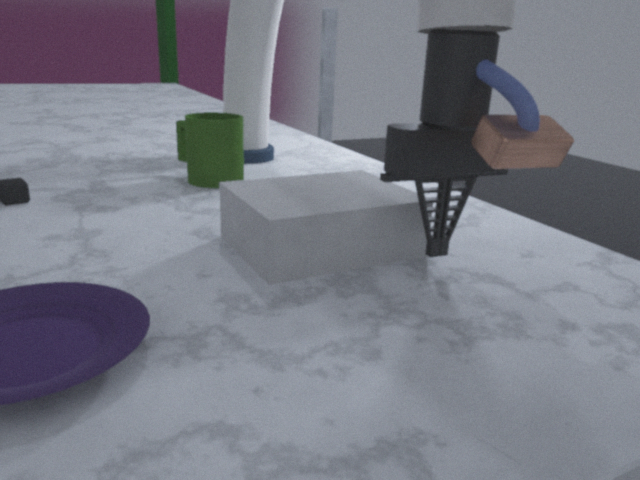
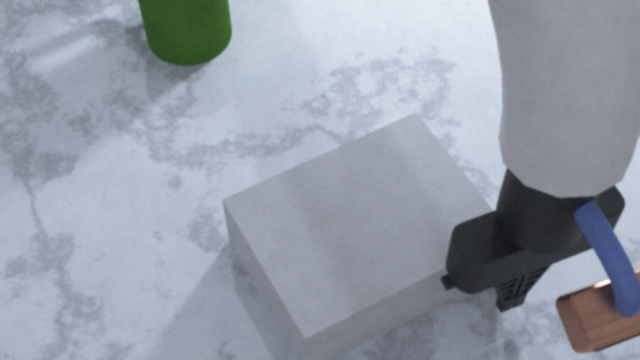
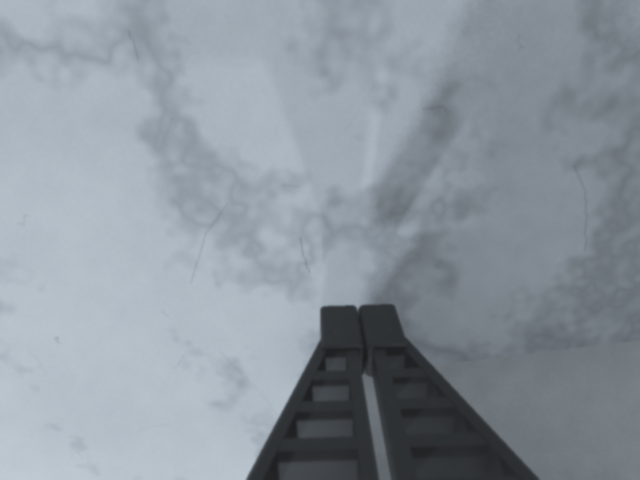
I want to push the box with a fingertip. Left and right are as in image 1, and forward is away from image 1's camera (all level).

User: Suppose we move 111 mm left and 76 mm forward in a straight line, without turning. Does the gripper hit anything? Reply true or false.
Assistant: true
